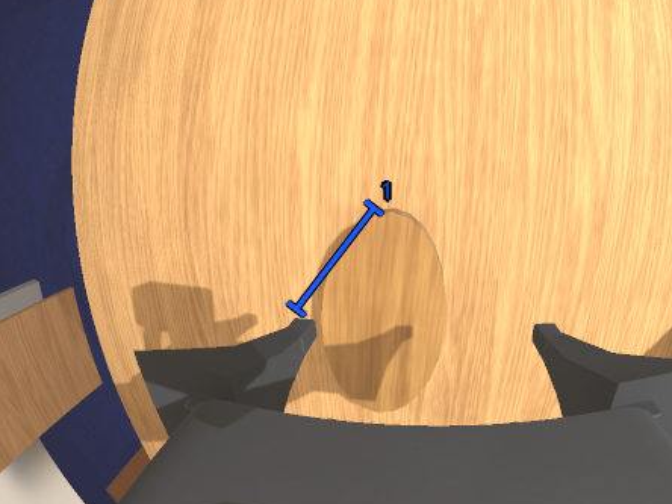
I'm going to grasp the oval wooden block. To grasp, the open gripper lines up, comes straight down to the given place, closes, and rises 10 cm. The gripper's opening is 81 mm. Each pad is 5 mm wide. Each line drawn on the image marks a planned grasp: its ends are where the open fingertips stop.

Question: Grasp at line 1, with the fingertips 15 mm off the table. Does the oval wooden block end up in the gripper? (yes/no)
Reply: no
